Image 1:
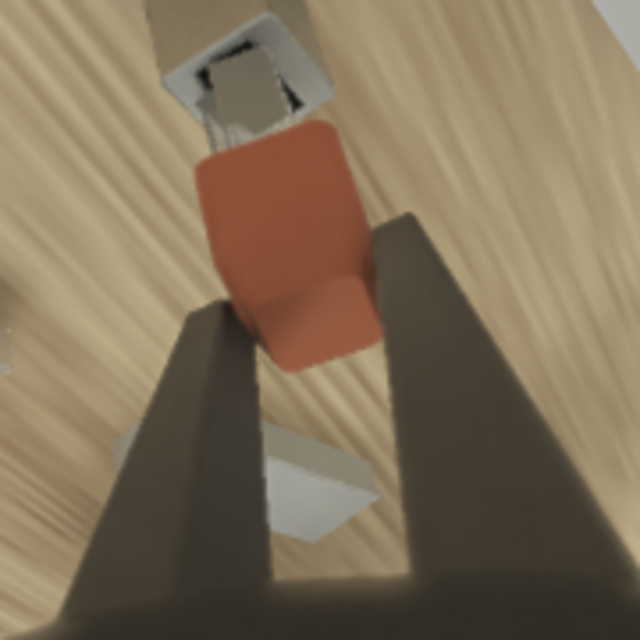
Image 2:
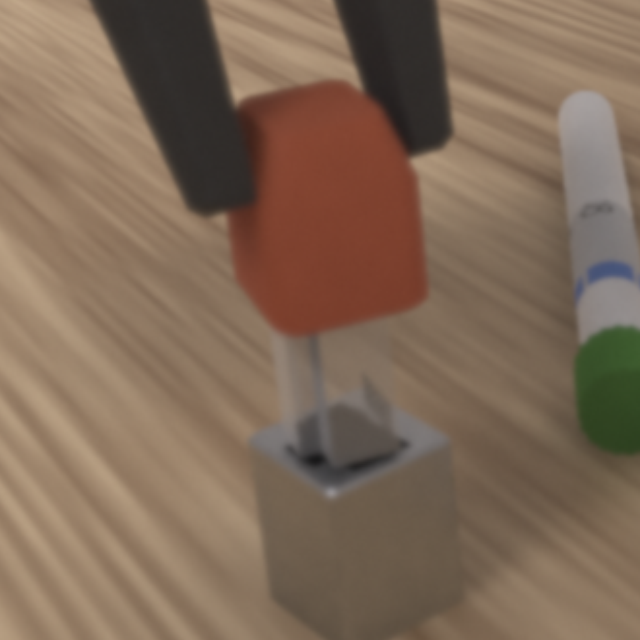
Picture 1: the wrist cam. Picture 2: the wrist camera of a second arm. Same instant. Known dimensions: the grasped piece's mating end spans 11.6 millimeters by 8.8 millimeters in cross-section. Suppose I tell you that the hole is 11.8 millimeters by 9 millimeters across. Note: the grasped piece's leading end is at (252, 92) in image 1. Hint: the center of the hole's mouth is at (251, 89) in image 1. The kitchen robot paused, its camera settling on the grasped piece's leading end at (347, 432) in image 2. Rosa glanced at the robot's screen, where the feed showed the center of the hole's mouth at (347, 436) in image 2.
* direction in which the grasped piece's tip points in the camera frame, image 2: [0.08, 0.91, 0.41]

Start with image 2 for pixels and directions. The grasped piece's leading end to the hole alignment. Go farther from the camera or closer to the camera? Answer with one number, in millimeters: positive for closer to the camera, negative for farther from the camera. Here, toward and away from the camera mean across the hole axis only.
0
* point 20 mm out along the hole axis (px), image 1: (289, 221)
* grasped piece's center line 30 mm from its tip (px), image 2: (312, 137)

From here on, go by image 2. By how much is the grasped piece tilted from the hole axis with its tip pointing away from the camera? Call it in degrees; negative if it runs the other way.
0
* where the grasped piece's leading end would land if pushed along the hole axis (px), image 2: (347, 436)

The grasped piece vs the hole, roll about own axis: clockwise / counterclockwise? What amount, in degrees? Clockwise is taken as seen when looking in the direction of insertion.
clockwise, 16 deg

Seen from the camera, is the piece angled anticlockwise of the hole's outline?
No

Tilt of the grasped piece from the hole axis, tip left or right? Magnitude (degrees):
0 deg
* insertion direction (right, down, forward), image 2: [0.08, 0.91, 0.41]
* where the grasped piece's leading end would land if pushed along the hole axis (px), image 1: (251, 90)
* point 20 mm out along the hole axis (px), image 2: (325, 244)

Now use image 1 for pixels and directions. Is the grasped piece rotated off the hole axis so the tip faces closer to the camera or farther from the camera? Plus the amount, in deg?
0 deg

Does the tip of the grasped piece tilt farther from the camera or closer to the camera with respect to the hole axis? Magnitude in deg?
0 deg
